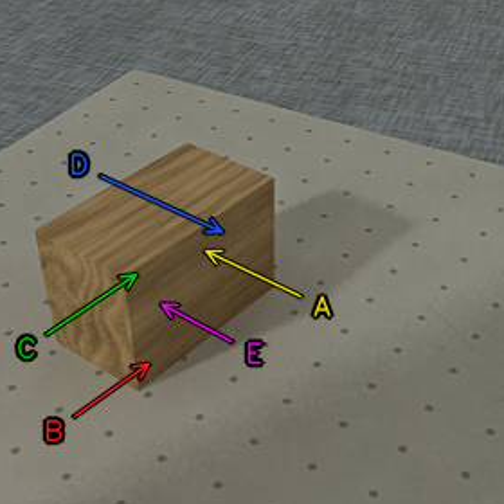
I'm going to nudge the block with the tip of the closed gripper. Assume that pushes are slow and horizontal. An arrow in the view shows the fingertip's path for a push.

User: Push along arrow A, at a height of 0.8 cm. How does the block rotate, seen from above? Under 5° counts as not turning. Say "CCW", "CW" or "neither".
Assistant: CCW
